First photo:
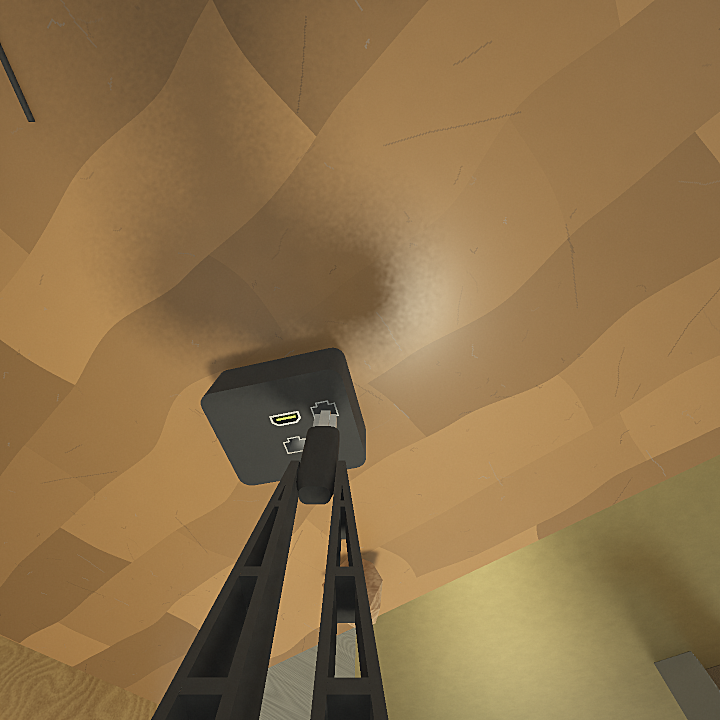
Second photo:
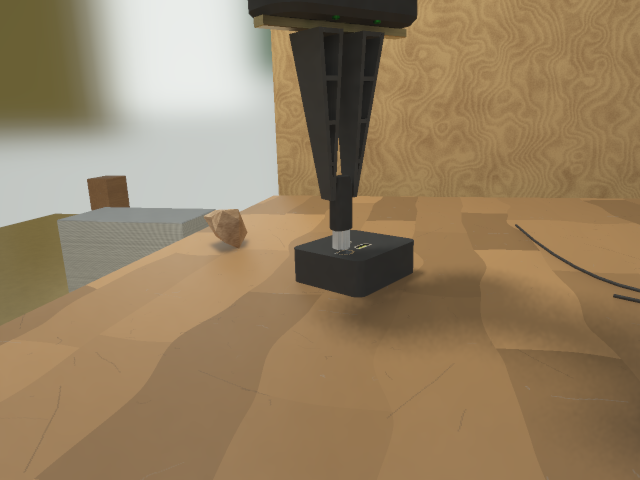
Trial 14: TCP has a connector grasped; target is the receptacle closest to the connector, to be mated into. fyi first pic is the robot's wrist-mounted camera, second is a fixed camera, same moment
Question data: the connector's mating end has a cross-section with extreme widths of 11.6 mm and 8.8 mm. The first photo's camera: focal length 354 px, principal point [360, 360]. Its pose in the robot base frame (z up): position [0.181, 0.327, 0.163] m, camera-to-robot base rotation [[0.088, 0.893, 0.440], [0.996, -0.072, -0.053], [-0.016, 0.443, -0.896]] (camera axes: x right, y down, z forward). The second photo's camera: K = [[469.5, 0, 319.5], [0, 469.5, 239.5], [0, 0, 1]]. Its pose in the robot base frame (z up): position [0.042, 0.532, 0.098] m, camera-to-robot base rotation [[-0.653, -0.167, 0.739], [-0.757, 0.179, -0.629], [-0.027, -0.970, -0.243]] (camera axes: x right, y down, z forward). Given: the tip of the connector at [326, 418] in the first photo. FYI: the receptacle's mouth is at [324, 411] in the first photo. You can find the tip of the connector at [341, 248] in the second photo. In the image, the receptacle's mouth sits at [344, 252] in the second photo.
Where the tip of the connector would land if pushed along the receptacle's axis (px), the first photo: [326, 415]

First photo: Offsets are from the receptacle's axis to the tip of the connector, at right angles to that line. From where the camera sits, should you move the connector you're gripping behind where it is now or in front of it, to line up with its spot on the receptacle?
In front

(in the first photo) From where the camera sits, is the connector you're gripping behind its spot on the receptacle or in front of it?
Behind
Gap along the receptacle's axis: 3 mm
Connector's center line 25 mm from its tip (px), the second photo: [341, 215]
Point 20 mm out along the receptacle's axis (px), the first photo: [320, 434]
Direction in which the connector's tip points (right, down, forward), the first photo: [0.00, -0.42, 0.91]
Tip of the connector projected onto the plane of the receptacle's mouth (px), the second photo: [341, 251]
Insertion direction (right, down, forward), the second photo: [0.03, 0.97, 0.24]

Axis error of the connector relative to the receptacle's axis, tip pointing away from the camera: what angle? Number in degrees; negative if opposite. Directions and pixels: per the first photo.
+2
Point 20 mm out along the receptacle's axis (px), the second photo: [344, 226]

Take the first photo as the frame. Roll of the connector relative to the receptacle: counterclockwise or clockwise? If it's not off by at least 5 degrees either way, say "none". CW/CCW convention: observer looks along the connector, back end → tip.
Clockwise

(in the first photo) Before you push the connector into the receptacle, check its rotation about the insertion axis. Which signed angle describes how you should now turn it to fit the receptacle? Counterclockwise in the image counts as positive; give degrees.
+14°

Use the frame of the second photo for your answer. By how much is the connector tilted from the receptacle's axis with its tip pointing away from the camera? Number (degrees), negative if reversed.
+2

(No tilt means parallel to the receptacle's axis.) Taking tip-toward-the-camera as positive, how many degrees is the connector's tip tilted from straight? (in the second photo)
-2 degrees
